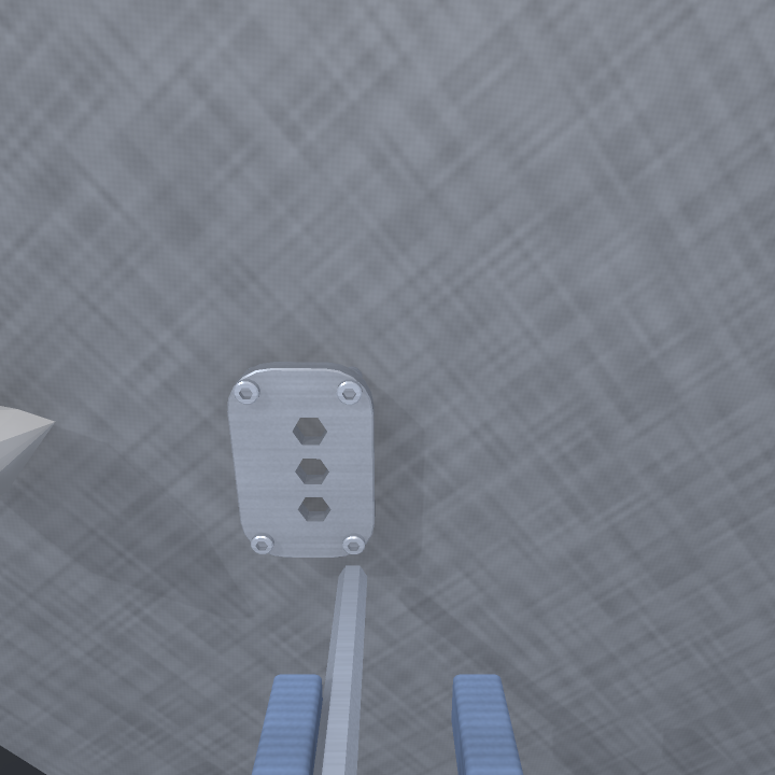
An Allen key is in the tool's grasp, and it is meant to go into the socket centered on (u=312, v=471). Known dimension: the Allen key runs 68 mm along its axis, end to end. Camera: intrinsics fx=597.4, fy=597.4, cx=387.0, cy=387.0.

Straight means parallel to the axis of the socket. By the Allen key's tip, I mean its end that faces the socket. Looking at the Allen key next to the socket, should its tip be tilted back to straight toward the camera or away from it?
Its tip should be tilted back toward the camera.
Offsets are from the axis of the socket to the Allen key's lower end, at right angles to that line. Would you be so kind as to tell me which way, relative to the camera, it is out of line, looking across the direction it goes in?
Away from the camera
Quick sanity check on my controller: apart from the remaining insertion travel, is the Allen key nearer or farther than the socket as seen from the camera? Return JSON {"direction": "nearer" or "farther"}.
{"direction": "farther"}
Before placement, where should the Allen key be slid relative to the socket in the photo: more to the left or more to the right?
It should be slid more to the left.
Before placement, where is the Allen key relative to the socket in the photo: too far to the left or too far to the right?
It's too far to the right.
